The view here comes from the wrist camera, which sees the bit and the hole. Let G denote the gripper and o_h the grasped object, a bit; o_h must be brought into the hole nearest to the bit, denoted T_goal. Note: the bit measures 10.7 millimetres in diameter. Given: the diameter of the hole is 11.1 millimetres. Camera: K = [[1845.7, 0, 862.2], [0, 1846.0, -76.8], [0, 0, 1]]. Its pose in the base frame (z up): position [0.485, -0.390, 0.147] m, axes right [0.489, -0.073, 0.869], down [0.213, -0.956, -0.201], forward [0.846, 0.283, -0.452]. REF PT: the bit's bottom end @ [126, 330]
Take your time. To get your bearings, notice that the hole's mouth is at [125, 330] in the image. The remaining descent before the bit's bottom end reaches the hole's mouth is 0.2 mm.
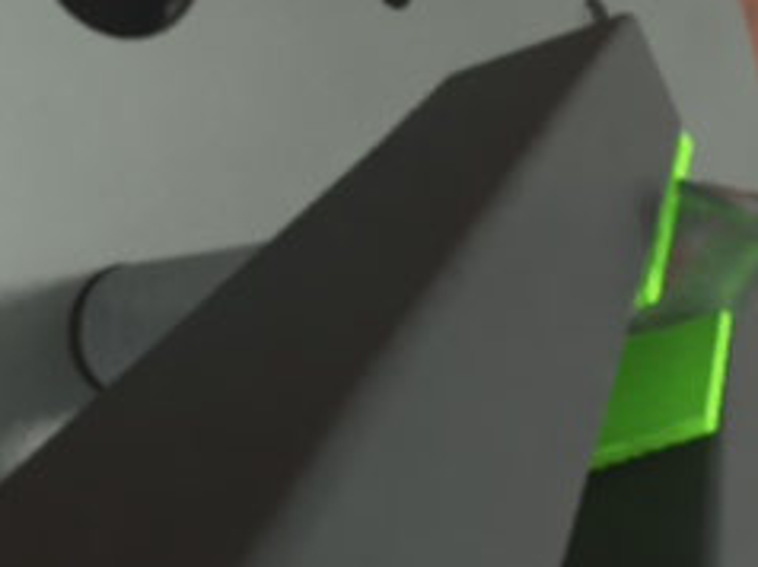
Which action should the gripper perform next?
It's lined up and straight, so guide it straight in.
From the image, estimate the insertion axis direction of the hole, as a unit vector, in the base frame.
[0.00, 0.00, -1.00]
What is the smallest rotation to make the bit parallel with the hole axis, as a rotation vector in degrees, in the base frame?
[0, 0, 0]
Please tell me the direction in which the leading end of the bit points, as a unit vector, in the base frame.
[0.00, 0.00, -1.00]
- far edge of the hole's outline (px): [178, 322]
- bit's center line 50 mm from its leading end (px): [615, 260]
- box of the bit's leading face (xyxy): [83, 278, 168, 383]
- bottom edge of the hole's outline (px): [130, 398]
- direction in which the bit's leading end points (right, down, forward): [-0.87, 0.20, 0.45]
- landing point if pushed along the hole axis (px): [125, 330]
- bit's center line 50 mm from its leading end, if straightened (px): [615, 258]
